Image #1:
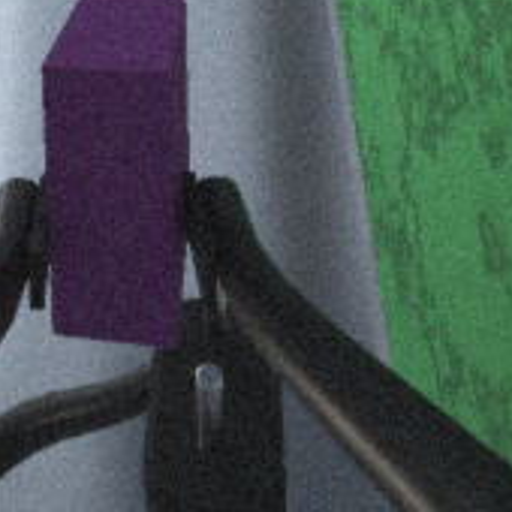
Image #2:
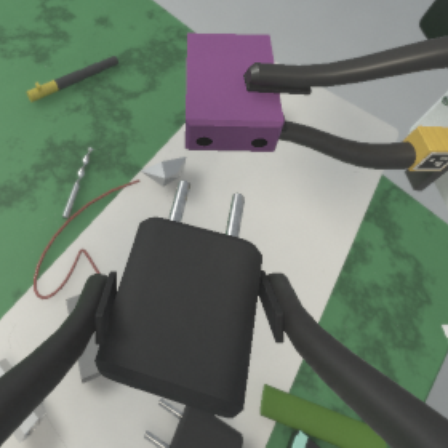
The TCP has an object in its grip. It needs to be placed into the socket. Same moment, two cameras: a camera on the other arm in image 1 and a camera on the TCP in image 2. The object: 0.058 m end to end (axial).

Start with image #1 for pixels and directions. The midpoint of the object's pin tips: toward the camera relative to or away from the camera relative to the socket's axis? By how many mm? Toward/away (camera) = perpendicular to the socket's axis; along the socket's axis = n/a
Away, 5.4 mm

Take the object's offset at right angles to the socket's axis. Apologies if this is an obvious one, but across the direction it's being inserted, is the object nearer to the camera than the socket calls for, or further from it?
further

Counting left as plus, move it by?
11.6 mm

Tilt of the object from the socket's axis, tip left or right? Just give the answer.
Left

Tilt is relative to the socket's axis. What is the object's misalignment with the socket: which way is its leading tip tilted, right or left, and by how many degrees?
Left, 2 degrees

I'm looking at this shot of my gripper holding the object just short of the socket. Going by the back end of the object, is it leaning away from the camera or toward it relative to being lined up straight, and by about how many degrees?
Away from the camera, 13°

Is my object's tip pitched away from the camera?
No.
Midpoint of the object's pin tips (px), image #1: [211, 319]
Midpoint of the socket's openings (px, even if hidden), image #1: [140, 274]
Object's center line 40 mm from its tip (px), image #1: [218, 476]
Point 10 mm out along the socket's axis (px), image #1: [142, 330]
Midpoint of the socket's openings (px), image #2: [231, 142]
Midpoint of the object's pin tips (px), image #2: [211, 188]
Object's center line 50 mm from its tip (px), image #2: [173, 357]
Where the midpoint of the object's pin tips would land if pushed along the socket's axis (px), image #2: [211, 158]
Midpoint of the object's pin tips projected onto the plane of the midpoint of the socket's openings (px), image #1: [209, 253]

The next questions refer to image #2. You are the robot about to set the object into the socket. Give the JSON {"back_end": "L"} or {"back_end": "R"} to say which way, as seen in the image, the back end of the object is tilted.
{"back_end": "L"}

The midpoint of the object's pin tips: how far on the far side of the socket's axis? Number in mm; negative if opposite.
10.3

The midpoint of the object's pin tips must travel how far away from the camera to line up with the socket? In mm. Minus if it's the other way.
-10.3

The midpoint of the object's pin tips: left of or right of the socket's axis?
Left

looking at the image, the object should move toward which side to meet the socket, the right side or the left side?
the right side
